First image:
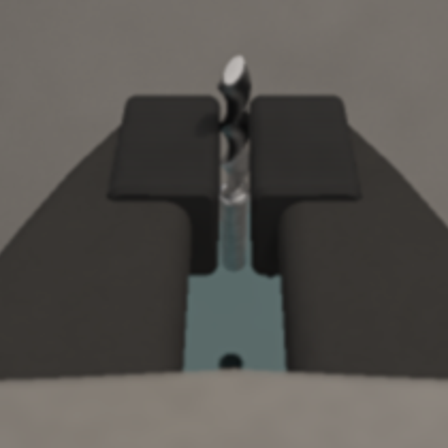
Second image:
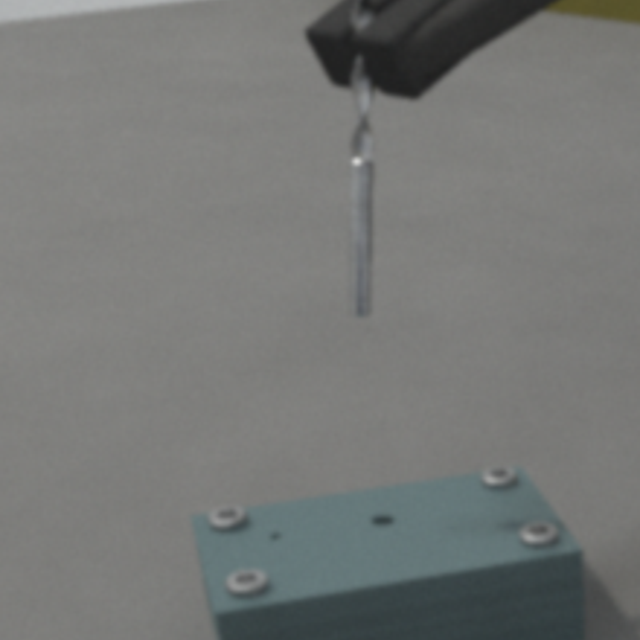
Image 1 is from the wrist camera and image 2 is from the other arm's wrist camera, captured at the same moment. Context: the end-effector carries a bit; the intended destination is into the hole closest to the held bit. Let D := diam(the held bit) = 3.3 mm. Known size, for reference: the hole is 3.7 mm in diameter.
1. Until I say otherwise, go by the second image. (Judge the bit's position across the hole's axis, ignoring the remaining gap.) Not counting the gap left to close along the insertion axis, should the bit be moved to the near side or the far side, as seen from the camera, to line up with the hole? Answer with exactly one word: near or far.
near

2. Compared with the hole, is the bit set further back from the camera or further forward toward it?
Further back

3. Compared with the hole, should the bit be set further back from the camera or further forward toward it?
Further forward

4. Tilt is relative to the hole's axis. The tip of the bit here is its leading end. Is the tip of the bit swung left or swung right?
It's swung left.

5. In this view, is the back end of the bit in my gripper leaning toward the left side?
No

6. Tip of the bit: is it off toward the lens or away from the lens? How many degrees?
Toward the lens, 7°
